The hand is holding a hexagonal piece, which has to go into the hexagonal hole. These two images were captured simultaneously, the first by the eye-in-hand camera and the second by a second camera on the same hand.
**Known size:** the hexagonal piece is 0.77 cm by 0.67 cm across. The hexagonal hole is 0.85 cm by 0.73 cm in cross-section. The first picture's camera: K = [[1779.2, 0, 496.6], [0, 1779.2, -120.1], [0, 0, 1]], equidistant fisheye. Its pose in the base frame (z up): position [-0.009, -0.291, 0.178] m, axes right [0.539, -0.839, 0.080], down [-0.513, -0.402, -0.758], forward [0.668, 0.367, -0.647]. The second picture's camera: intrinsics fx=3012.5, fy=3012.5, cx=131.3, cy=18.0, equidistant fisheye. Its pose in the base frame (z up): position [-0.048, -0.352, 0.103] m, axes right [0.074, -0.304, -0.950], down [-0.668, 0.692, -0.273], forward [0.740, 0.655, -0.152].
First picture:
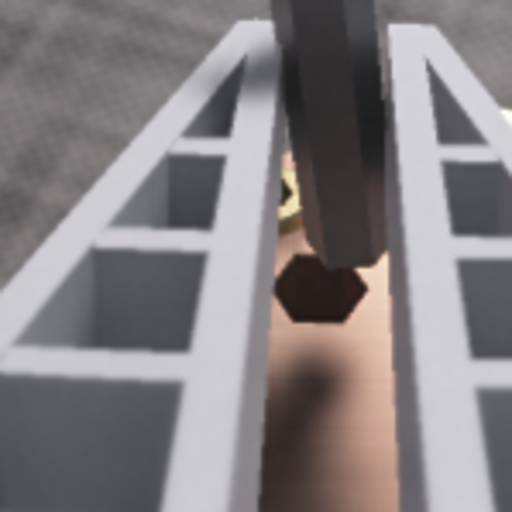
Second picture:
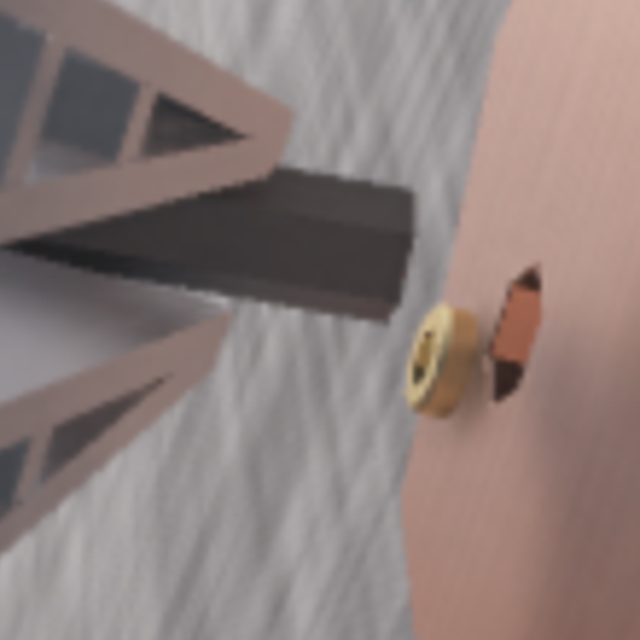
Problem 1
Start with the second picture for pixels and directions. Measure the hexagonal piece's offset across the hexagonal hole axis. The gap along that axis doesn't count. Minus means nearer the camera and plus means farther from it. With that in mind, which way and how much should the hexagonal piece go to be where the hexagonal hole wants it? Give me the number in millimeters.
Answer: +1.1 mm
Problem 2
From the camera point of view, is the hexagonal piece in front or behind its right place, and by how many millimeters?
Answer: In front, 1.1 mm
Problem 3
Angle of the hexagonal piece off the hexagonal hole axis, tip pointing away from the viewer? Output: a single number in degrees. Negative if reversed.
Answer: -7
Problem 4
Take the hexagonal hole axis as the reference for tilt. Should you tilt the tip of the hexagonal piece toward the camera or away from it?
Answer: away
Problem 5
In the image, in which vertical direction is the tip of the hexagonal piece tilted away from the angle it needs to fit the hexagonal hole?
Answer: Up
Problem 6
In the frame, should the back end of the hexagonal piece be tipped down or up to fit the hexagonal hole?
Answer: up
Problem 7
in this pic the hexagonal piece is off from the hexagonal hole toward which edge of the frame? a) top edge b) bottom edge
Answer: a
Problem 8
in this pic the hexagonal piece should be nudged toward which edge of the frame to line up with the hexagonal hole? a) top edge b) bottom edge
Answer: b
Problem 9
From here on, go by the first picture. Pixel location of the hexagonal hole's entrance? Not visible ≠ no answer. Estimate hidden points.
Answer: (319, 287)
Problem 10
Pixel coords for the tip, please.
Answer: (351, 239)
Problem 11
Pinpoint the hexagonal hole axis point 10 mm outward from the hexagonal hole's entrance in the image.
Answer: (319, 216)
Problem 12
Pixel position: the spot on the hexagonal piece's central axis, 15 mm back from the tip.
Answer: (334, 106)
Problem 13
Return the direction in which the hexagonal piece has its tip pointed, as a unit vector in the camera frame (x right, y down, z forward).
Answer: [0.03, 0.82, 0.57]
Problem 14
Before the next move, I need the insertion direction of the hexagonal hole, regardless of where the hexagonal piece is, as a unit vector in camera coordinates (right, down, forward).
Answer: [-0.08, 0.76, 0.65]
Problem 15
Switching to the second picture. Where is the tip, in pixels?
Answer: (401, 257)
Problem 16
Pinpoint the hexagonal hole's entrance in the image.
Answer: (513, 335)
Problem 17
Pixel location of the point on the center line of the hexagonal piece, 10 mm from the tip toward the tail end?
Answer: (224, 226)
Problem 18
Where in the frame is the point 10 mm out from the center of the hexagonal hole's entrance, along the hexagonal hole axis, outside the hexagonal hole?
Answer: (347, 290)
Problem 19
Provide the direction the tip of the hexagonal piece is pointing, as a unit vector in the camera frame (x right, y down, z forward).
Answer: [0.98, 0.18, 0.04]
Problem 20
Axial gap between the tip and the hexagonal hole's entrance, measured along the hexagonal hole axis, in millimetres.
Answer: 7.8 mm
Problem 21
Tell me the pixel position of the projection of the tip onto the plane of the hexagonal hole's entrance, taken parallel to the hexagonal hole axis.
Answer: (531, 293)
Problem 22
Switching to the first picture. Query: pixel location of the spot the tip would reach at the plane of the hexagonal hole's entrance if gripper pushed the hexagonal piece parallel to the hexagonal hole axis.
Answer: (350, 294)
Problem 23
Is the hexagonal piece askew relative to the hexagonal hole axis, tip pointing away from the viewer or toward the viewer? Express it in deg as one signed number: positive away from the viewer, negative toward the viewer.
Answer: -6
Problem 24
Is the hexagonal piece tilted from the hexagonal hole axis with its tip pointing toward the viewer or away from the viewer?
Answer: Toward
